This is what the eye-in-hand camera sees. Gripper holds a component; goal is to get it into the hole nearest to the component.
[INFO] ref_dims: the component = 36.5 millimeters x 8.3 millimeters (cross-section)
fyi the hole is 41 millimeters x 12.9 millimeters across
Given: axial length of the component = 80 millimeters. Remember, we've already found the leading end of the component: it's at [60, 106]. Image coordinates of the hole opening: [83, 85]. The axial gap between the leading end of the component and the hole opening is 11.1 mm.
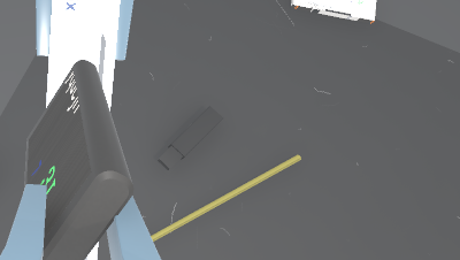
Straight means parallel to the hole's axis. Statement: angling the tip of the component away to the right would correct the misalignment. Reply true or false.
true
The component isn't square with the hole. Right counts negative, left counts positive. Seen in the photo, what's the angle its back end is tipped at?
-2°
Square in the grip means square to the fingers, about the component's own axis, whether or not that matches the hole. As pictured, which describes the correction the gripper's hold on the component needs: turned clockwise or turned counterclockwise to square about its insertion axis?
It needs to be turned counterclockwise.
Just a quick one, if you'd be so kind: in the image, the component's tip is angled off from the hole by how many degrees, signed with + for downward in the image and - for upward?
-5°
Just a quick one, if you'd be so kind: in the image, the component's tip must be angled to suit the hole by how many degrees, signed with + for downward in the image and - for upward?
+5°
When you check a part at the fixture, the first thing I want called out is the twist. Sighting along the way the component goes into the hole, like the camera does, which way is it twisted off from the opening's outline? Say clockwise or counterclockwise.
clockwise
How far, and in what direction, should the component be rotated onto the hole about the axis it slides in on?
27 degrees counterclockwise
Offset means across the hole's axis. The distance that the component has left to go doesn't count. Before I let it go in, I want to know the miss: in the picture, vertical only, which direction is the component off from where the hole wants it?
Down
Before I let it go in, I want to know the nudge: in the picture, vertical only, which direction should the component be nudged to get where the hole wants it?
Up
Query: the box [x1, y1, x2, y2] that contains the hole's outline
[62, 27, 105, 140]
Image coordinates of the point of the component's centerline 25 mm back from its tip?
[63, 136]
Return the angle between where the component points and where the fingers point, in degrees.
5
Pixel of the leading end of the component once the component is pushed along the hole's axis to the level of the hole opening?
[61, 97]
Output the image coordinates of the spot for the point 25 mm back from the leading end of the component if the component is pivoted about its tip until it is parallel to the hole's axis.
[60, 130]
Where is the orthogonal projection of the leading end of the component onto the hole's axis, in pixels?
[84, 93]
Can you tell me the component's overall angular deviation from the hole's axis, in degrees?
5
